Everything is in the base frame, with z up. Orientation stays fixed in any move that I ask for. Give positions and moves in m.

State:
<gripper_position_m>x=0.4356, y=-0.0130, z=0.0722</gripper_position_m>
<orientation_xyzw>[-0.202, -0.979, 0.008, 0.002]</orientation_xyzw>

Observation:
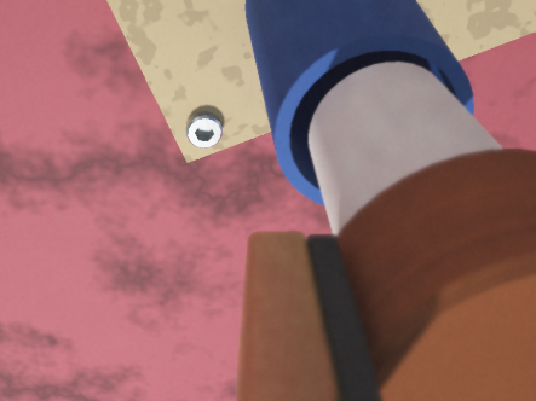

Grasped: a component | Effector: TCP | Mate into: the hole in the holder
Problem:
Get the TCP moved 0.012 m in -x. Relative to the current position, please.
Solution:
x=-0.0120, y=0.0000, z=0.0000
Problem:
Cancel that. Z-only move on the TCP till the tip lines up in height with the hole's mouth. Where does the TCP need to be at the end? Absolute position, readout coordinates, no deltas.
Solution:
x=0.4356, y=-0.0130, z=0.0706
